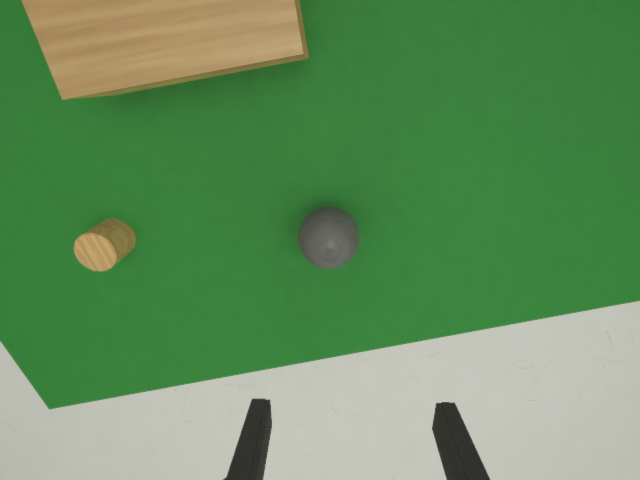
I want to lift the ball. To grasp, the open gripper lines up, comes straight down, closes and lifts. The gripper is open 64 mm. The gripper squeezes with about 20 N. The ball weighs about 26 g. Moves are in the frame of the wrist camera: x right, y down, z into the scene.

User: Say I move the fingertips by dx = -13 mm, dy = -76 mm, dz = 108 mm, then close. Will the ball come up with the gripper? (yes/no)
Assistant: yes

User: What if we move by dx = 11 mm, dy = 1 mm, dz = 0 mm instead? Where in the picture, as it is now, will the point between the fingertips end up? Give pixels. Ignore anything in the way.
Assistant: (379, 416)

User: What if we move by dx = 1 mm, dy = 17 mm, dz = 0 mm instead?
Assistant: (354, 456)

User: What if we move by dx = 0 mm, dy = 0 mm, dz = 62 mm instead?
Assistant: (342, 362)

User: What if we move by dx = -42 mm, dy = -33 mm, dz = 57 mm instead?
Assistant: (266, 306)
